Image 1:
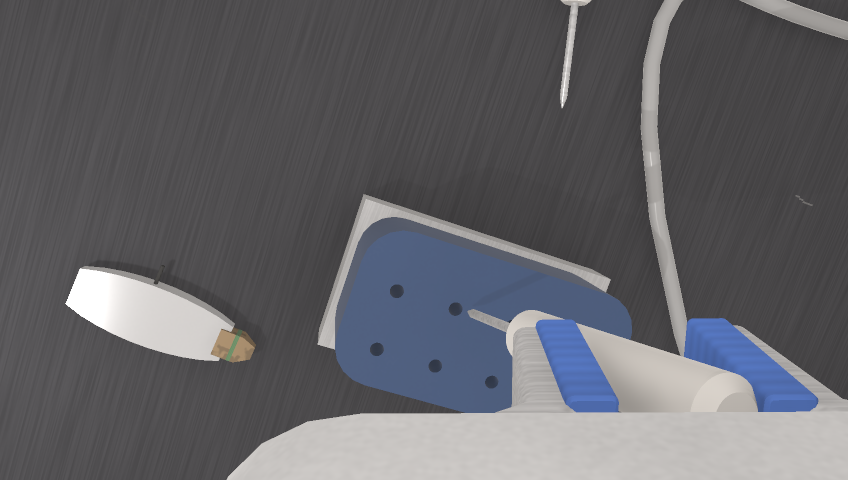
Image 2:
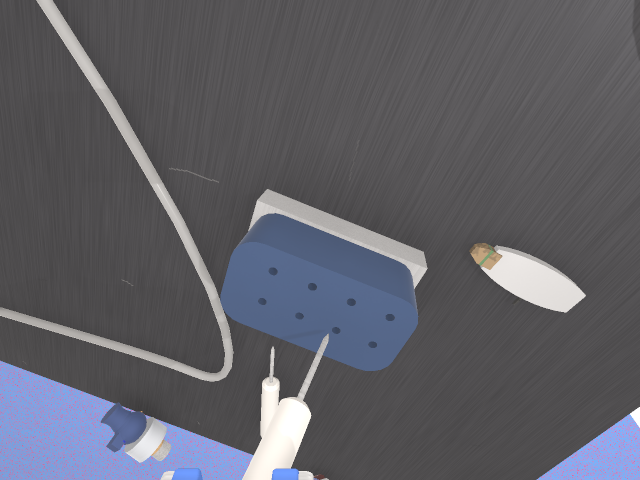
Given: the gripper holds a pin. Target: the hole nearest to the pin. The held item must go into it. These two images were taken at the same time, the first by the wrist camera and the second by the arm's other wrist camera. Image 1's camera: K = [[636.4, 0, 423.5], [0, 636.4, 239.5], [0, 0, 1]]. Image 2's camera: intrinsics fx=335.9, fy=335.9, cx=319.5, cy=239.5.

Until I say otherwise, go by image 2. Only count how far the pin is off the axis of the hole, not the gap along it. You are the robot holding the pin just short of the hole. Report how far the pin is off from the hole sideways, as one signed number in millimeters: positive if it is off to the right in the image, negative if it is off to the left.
-2.8 mm

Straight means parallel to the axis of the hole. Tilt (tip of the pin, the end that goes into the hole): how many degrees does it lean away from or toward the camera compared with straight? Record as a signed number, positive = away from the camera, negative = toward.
-7°

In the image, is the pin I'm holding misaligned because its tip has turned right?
Yes

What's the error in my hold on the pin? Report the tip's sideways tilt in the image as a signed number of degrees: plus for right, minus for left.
11°

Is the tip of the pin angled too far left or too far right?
Too far right
